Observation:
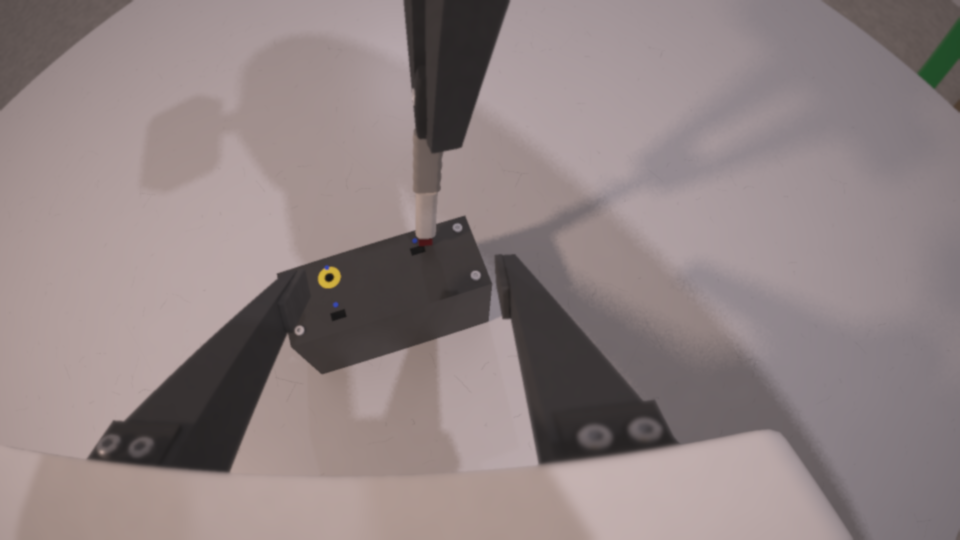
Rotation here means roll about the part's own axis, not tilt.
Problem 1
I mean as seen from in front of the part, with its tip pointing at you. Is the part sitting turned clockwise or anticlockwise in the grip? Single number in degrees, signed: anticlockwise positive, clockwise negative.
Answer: 11
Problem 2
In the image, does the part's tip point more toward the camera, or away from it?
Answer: Away
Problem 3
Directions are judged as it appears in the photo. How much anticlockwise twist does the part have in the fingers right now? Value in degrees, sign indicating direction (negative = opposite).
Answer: -11
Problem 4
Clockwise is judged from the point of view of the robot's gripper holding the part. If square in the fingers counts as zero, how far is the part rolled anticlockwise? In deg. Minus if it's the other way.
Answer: -11
